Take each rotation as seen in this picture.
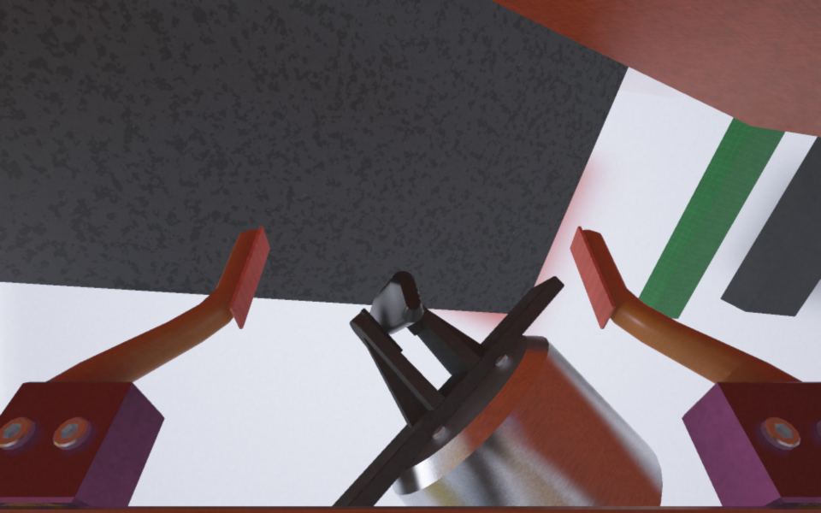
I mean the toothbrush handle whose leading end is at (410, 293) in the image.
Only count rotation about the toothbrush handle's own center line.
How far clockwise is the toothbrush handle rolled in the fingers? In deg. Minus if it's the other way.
+26.2
